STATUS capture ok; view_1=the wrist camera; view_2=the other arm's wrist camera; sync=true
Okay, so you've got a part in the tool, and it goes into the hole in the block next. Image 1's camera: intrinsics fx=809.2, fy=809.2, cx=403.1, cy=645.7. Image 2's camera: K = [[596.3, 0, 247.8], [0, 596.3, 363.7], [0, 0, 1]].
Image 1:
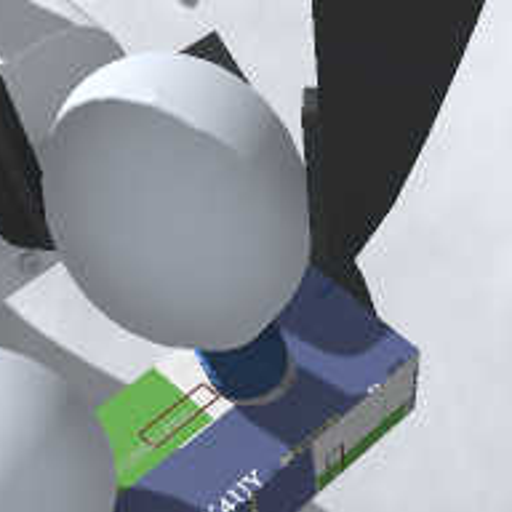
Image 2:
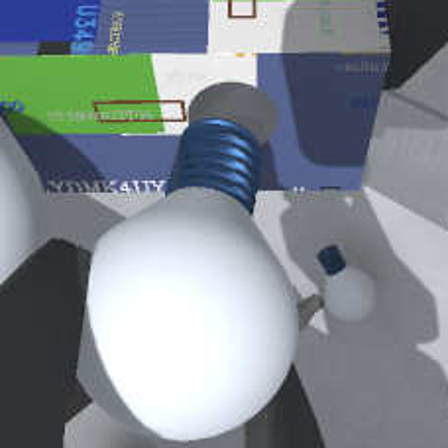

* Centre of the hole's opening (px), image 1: (252, 369)
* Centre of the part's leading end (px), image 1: (248, 363)
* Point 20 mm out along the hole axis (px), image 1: (234, 279)
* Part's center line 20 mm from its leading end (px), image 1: (212, 280)
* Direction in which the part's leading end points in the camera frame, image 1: [0.06, 0.24, 0.97]
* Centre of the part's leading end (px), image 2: (221, 149)
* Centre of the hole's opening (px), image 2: (232, 119)
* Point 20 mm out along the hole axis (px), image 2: (230, 220)
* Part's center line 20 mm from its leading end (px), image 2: (199, 251)
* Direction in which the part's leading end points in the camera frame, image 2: [0.14, -0.90, 0.41]
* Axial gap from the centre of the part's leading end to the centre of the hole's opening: 4.6 mm
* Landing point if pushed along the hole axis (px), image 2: (221, 128)
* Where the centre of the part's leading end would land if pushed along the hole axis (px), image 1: (251, 382)
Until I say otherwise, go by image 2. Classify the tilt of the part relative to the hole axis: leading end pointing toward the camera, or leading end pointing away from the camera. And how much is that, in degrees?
0°
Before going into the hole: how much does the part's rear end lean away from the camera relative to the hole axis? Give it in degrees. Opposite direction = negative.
0
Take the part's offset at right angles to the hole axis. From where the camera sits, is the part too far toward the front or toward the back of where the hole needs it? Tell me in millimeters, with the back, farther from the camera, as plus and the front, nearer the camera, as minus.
+1.9 mm
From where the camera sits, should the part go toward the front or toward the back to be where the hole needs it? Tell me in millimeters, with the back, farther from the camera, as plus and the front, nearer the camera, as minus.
-1.9 mm
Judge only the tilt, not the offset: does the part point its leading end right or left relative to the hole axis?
Right
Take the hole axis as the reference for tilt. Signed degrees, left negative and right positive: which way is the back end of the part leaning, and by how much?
-8°
